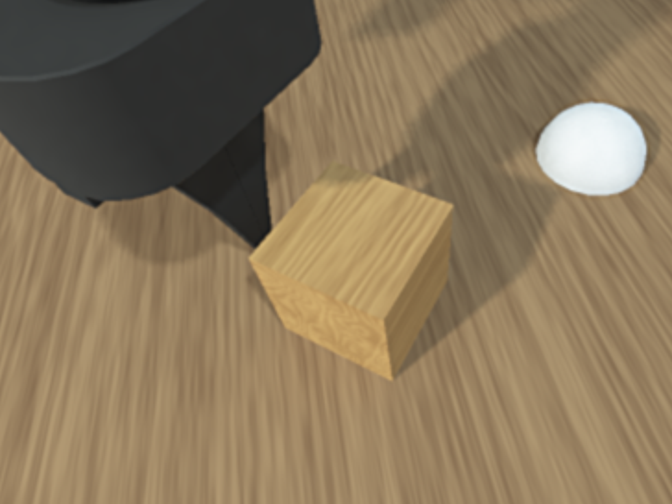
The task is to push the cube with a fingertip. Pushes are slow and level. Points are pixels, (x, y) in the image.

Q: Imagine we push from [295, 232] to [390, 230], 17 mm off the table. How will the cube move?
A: It slides, and turns clockwise by about 30° (seen from above).
